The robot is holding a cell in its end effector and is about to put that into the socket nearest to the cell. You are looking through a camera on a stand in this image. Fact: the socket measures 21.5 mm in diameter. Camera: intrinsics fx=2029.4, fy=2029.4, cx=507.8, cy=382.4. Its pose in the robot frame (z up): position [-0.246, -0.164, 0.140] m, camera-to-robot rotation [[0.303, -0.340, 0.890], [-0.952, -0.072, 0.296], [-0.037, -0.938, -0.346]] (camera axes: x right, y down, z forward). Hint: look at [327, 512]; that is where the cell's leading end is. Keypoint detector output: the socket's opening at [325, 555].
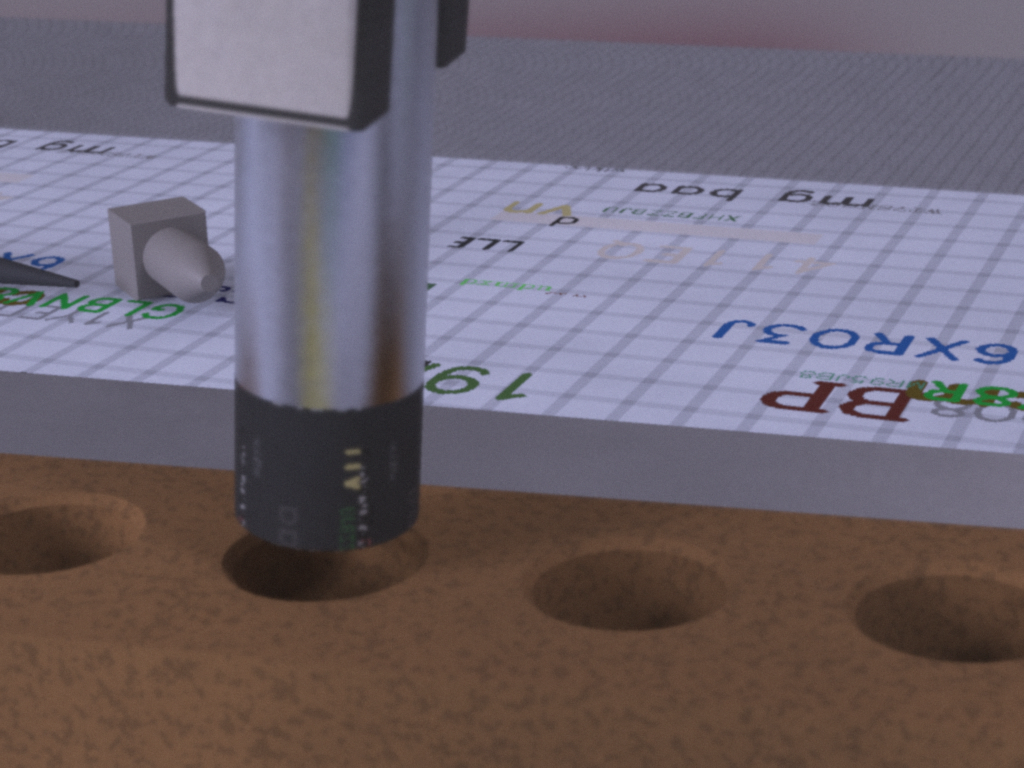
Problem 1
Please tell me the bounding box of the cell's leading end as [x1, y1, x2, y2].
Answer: [234, 474, 418, 553]
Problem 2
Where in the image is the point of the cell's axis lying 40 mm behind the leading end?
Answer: [333, 174]
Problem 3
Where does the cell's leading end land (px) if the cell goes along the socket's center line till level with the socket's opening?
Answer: [330, 552]
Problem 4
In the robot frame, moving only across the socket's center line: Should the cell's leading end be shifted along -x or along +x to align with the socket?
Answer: -x
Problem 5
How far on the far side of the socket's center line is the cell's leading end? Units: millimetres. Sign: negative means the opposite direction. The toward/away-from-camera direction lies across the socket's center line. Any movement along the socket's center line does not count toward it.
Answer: 0.7
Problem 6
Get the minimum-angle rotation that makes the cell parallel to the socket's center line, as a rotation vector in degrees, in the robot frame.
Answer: [-5, 0, 0]
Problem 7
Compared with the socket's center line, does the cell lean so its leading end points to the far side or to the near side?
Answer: far side
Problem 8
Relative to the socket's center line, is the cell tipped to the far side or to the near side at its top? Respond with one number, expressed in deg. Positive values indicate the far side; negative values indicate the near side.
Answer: -2
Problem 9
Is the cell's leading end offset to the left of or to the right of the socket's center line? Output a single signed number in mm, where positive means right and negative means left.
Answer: 0.5
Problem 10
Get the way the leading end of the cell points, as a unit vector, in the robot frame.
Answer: [0.00, 0.09, -1.00]
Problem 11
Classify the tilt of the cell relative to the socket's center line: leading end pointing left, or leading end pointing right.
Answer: left
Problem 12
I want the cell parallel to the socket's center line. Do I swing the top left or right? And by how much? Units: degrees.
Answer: left, 5 degrees
